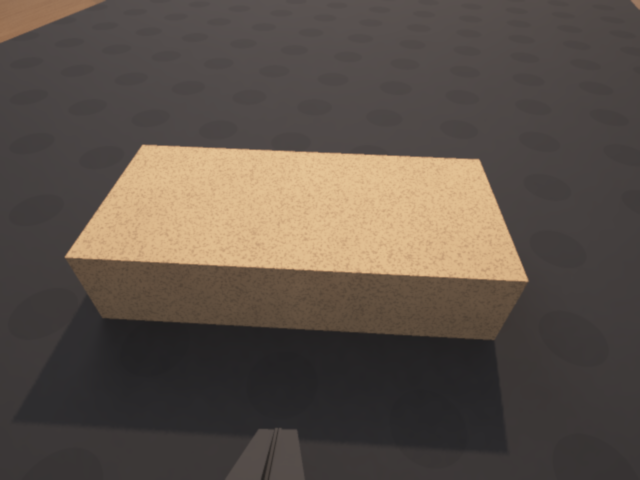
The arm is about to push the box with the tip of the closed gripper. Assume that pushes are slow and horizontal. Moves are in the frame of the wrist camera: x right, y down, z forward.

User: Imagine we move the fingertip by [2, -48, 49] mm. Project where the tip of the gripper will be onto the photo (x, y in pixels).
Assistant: [295, 258]

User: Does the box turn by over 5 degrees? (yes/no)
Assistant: no

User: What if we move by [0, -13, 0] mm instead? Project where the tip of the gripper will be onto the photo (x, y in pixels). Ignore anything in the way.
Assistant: [278, 394]

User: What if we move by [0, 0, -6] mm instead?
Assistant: [275, 452]
